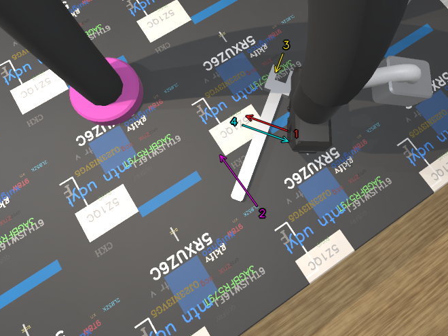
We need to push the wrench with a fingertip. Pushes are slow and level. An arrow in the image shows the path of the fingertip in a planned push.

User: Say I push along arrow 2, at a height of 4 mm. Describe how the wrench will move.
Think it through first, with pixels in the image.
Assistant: The push goes from (256, 205) to (220, 155).
In the image, it goes mostly up.
The center of mass is at (263, 125).
The push's line passes left of the center of mass.
Pushing up, left of the center of mass, turns it clockwise.
Answer: It slides, and turns clockwise by about 30° (seen from above).
